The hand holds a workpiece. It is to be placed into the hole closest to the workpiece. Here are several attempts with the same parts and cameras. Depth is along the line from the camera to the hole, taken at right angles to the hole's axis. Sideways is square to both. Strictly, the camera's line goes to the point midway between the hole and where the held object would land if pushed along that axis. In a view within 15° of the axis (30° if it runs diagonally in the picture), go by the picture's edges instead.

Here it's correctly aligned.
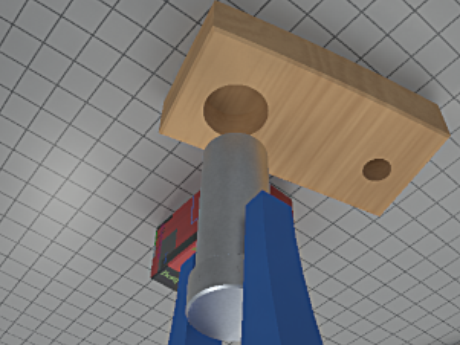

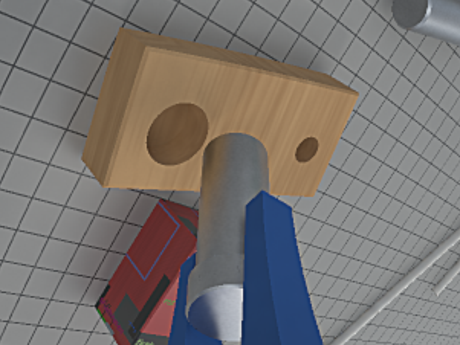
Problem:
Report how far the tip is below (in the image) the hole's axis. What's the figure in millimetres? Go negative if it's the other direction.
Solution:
-6
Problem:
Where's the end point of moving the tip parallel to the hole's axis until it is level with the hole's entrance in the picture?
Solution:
(209, 134)

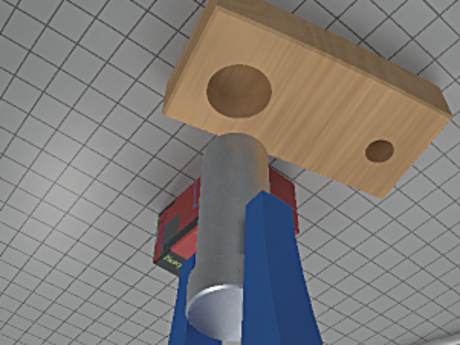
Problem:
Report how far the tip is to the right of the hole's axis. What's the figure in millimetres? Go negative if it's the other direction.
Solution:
-1
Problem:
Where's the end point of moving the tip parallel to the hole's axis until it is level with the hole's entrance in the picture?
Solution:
(235, 104)

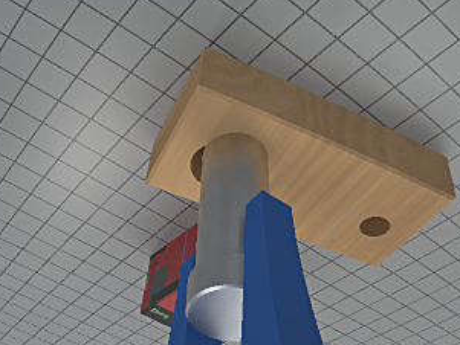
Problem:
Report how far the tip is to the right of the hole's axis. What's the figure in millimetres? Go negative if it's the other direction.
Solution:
+3
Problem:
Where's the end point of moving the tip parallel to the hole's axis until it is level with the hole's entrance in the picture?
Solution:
(235, 153)

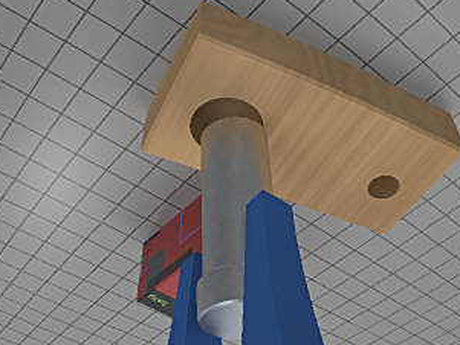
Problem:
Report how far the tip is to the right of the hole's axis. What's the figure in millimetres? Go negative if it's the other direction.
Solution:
+2
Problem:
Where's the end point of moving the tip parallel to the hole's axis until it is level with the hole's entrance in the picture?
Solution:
(234, 131)
